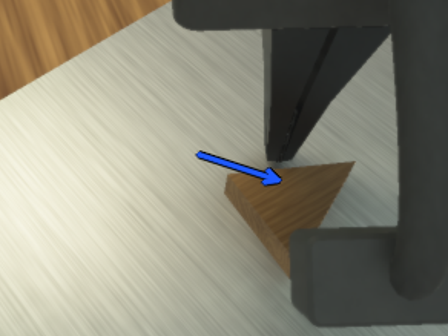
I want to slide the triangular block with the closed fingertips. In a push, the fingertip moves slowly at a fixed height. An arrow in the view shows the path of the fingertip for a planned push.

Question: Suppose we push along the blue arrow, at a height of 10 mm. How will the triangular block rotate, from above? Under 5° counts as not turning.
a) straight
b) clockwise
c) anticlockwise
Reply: a
